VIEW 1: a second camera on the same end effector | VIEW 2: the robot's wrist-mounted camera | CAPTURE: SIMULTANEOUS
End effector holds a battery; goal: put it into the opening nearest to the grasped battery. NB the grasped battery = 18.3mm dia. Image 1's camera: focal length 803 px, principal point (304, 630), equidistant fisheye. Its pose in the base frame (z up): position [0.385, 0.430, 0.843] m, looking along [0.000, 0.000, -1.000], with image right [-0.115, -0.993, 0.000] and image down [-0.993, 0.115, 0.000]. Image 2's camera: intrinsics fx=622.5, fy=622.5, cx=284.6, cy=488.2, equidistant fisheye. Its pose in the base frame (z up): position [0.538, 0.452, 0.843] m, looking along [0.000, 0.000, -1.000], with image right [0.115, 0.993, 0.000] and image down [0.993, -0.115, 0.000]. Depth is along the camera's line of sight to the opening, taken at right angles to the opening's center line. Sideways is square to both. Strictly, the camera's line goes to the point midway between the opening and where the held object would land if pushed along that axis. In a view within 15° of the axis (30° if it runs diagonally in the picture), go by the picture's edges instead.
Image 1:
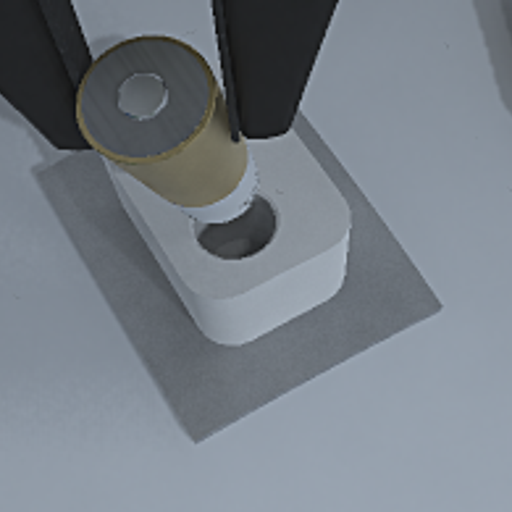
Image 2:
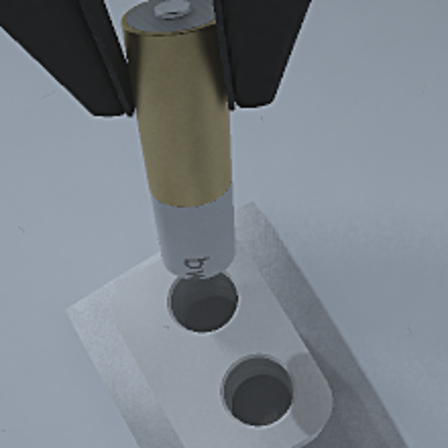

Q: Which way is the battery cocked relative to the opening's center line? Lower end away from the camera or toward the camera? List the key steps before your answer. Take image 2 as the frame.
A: Lower end at (198, 253)
50 mm back along its center line: (179, 80)
If it were straight, that would be at (161, 150)
The difference has a component of 70.5 px away from the camera
At about 4.24 px/mm, that's 70.5 / 4.24 = 16.6 mm
Its rear end leans asin(16.6 / 50) = 19° that way, so its lower end points toward the camera
Answer: Toward

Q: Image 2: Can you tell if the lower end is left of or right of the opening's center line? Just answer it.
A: Right
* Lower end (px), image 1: (214, 181)
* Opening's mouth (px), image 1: (234, 221)
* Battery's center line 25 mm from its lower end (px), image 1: (194, 157)
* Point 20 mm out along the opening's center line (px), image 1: (226, 177)
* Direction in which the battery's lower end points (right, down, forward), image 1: [0.03, -0.37, 0.93]
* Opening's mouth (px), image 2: (203, 299)
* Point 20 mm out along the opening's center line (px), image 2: (193, 276)
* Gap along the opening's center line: 25.3 mm
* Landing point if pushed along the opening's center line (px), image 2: (210, 285)
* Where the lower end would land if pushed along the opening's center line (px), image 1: (225, 237)
